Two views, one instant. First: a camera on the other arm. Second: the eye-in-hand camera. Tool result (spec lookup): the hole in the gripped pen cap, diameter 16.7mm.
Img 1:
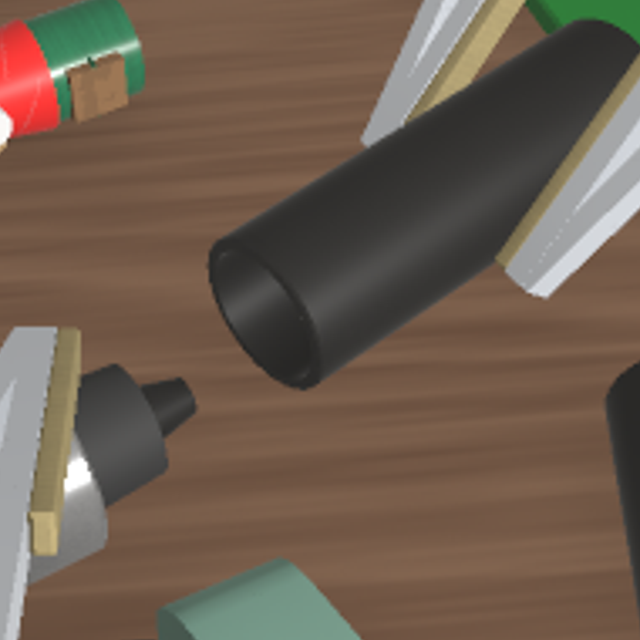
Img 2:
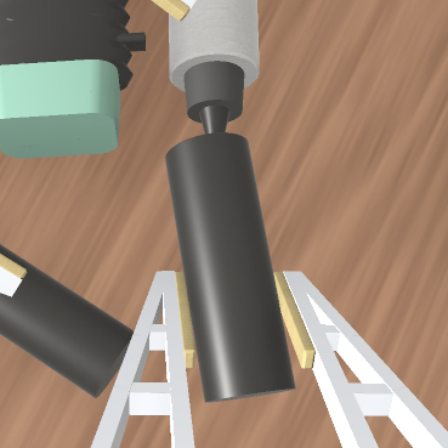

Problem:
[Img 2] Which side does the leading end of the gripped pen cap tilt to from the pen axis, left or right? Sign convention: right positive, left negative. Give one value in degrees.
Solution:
-9
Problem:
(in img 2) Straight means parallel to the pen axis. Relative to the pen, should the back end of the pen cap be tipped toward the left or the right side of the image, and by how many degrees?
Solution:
Toward the left side, 9 degrees
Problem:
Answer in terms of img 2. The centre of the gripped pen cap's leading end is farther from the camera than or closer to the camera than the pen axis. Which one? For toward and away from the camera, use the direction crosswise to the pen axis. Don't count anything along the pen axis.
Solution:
closer
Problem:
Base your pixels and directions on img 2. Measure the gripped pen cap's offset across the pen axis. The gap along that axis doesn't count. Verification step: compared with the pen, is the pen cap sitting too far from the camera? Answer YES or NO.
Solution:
NO
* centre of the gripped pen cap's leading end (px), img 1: (262, 316)
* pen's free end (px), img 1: (186, 395)
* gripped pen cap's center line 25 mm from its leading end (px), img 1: (421, 212)
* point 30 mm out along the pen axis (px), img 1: (395, 295)
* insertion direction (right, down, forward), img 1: [-0.86, 0.41, -0.31]
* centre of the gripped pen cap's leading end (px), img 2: (206, 151)
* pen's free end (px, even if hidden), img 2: (215, 136)
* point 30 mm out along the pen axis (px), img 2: (217, 250)
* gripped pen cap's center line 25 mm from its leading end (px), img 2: (224, 252)
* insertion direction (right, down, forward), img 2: [0.01, -0.98, 0.20]
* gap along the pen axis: 8.6 mm
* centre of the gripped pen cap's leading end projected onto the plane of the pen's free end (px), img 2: (205, 116)
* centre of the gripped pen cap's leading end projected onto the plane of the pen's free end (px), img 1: (196, 346)
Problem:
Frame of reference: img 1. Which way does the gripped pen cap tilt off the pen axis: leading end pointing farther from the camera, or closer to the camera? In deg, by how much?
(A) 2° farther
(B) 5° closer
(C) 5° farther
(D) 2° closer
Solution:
B
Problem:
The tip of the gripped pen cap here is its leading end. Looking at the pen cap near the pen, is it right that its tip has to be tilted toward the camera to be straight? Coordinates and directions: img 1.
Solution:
No
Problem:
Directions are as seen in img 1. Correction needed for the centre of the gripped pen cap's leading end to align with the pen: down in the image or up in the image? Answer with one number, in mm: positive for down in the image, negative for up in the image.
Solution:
+4.6
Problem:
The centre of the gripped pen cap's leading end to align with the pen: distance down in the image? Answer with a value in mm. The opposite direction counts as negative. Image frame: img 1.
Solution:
+4.6
